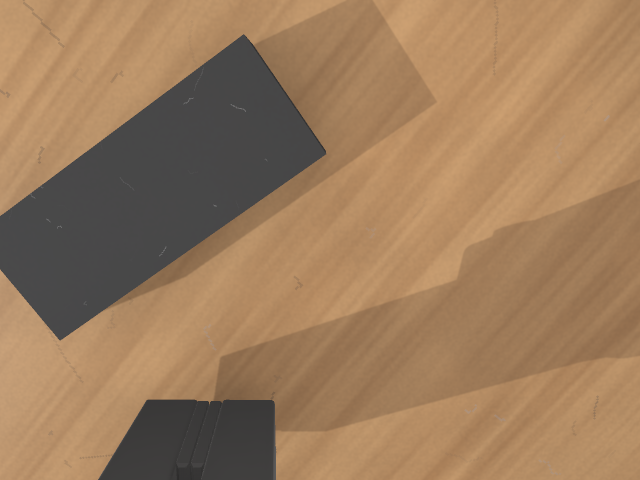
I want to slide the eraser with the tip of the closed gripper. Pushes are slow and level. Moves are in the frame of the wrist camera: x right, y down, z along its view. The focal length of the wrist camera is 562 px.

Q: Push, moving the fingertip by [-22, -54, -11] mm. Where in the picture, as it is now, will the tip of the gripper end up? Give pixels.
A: [75, 145]

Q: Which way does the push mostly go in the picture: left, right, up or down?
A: up

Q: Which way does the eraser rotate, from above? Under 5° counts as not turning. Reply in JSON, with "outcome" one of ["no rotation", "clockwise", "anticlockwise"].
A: {"outcome": "clockwise"}

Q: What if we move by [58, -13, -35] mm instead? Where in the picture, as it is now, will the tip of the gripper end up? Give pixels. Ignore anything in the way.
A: [599, 427]

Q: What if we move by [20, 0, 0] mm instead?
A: [316, 433]
